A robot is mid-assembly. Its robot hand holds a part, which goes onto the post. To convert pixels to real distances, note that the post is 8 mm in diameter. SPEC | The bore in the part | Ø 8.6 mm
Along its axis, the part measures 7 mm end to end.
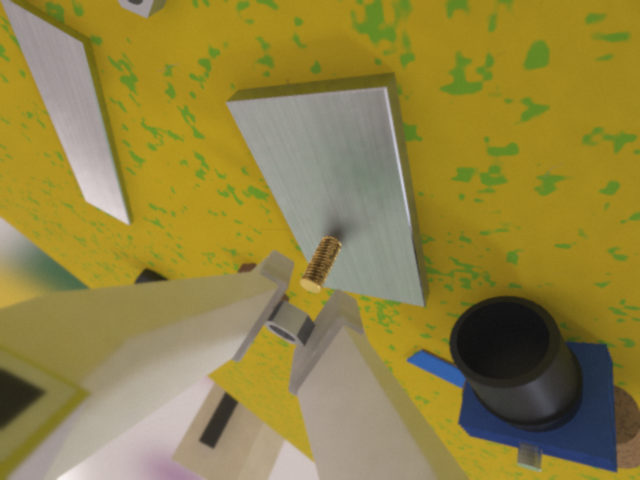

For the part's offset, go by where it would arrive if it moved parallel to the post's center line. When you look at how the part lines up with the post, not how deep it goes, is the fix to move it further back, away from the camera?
Yes
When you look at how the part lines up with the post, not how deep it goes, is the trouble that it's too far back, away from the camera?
No
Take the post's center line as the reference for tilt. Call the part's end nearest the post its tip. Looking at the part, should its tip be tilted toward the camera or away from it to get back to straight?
away
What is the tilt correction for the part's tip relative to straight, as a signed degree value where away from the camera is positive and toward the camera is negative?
+7°
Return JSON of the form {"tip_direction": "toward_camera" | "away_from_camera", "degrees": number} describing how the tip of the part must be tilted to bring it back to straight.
{"tip_direction": "away_from_camera", "degrees": 7}
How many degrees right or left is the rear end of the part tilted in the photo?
3° left.
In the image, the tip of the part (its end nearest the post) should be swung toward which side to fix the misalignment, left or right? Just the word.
left
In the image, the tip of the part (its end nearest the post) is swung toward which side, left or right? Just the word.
right
